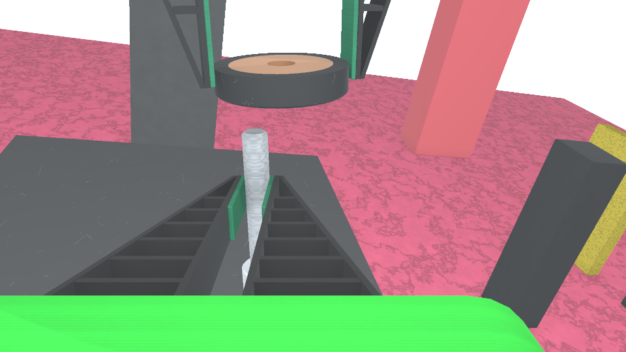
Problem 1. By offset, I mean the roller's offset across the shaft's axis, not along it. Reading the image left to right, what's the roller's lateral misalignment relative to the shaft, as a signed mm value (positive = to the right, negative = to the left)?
+10.6 mm
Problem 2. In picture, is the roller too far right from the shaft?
Yes
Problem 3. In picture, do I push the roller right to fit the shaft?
No
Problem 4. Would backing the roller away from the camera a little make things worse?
Yes
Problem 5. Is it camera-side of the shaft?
No.
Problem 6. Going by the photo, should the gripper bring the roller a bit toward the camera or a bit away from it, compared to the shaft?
A bit toward the camera, 3.7 mm.
